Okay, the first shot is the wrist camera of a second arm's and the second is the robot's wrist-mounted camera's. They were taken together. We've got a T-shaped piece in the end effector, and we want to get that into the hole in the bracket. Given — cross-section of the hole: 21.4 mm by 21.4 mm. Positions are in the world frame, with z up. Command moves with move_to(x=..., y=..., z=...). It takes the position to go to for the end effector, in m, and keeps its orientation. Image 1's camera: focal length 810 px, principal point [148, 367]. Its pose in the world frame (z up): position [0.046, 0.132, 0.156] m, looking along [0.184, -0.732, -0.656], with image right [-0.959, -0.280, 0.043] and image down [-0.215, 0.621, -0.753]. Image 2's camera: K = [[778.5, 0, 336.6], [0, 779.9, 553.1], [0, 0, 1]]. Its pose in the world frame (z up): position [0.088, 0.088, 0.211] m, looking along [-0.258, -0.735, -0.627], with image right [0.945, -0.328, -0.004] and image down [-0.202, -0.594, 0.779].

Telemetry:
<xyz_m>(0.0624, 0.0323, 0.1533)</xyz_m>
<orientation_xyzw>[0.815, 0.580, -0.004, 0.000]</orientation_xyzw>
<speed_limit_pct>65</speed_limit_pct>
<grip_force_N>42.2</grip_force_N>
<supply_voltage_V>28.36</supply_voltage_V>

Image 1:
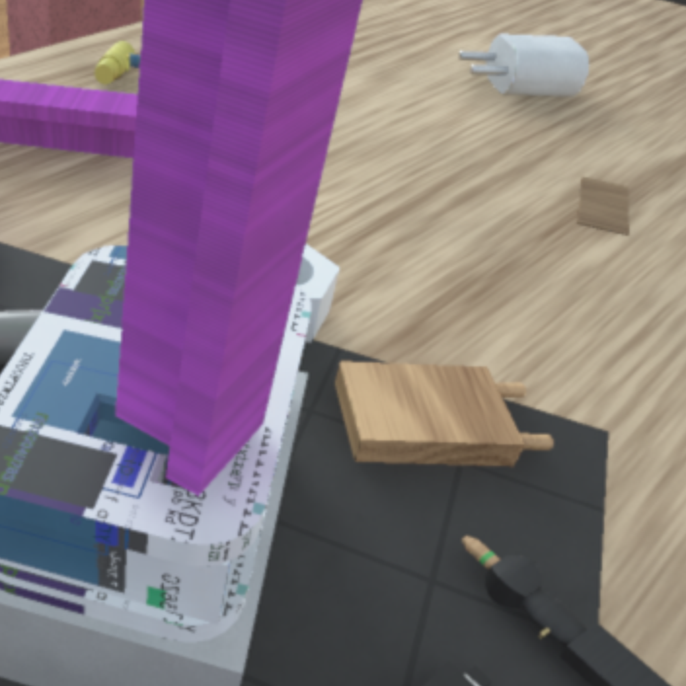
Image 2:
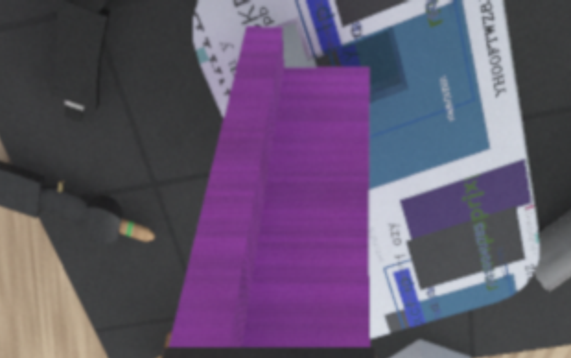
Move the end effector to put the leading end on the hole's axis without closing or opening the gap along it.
move_to(x=0.0677, y=0.0320, z=0.1533)
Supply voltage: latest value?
28.36 V
